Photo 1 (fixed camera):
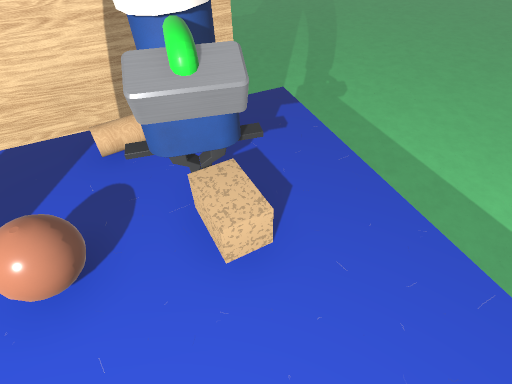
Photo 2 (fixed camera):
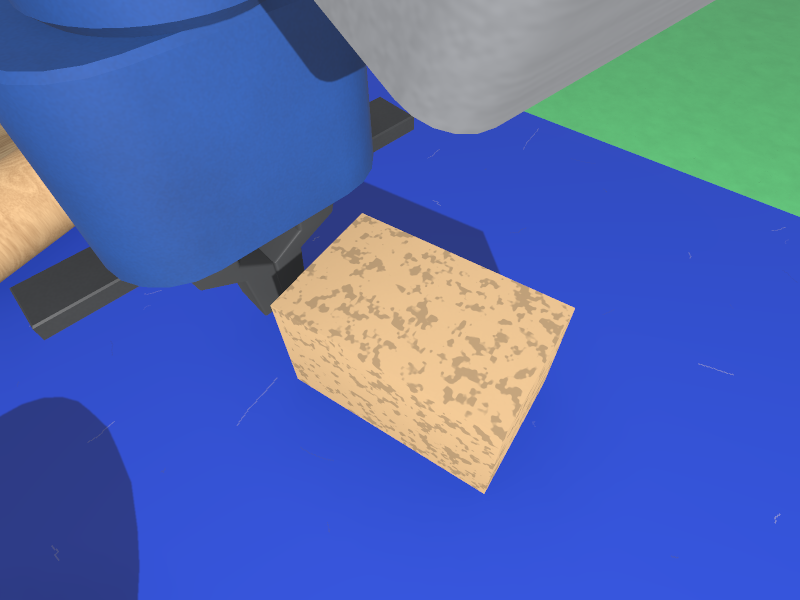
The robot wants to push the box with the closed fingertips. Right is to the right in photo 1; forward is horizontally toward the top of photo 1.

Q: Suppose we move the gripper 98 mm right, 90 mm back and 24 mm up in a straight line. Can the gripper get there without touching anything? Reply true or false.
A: false
